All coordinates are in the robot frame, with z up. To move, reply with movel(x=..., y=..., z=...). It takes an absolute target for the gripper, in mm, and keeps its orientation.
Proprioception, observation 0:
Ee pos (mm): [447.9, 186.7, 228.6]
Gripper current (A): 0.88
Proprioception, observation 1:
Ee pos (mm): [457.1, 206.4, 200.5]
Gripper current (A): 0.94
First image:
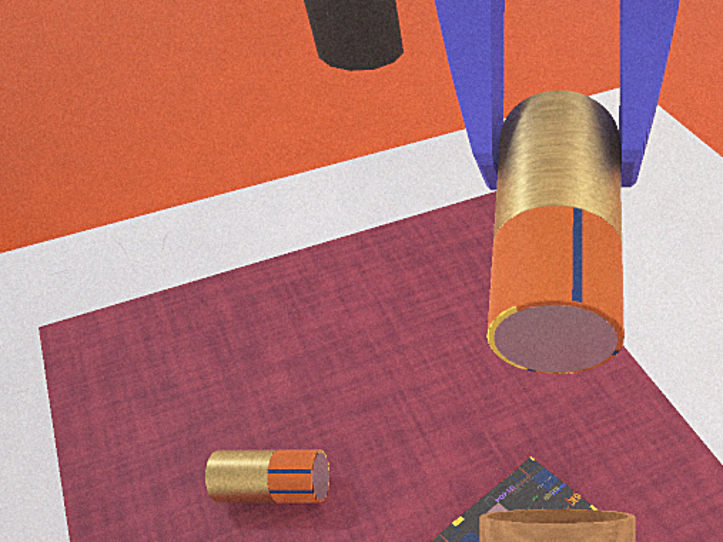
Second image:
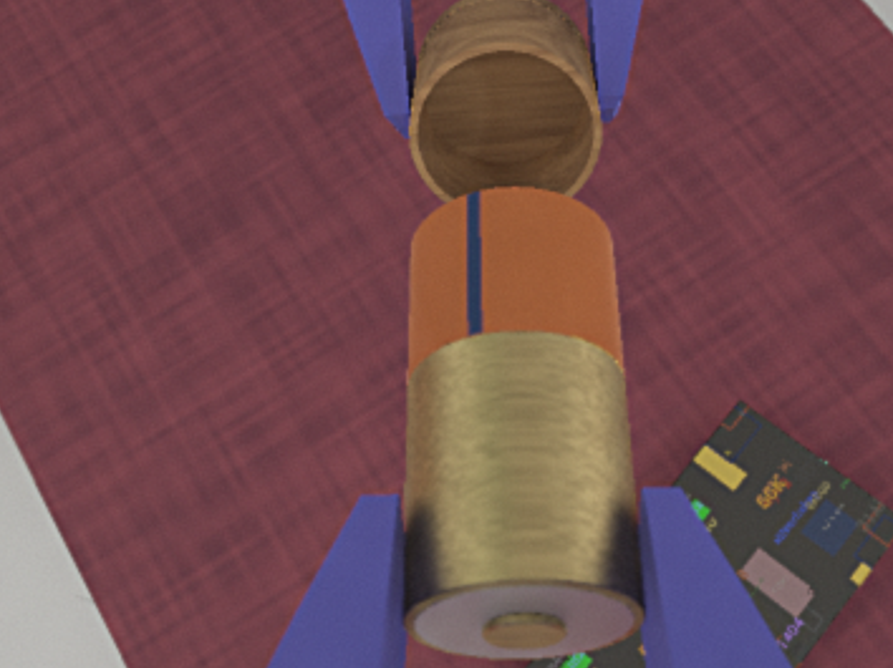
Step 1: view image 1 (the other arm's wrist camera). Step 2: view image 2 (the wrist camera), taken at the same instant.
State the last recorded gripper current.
0.94 A
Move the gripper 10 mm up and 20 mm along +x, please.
movel(x=477.1, y=206.4, z=210.5)
